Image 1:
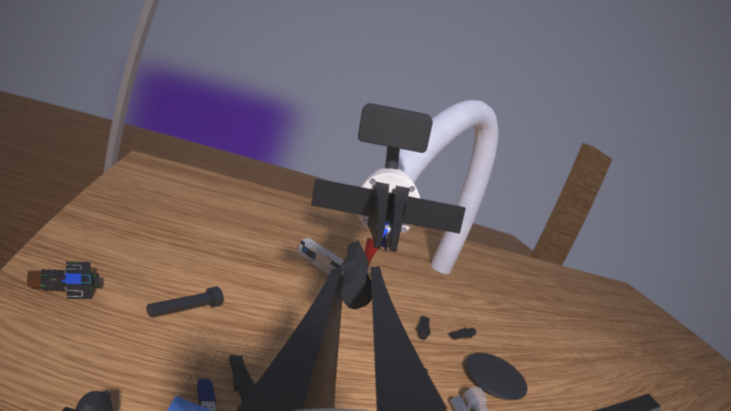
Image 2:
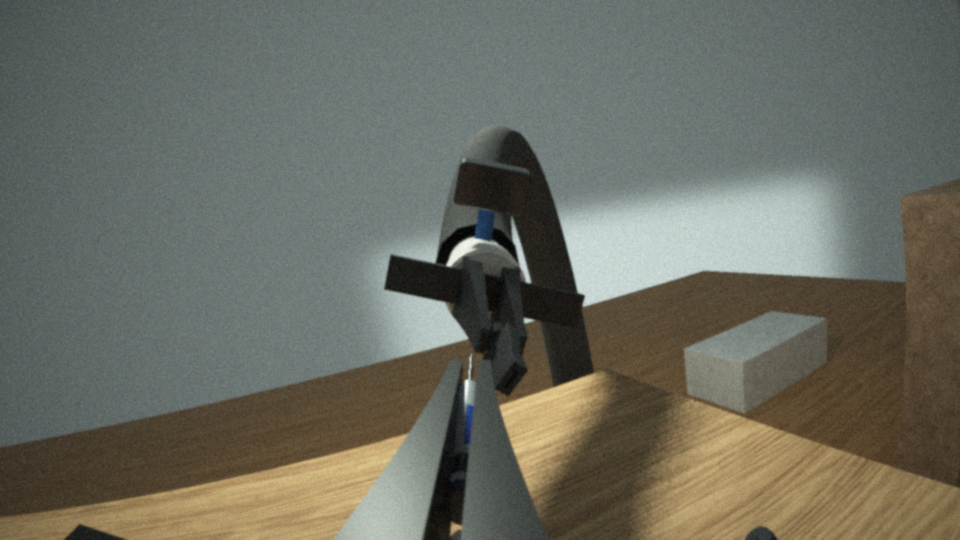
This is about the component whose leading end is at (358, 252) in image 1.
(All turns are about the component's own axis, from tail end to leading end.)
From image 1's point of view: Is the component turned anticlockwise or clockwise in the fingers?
anticlockwise

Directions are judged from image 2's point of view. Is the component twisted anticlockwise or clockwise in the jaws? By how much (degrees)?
22 deg clockwise
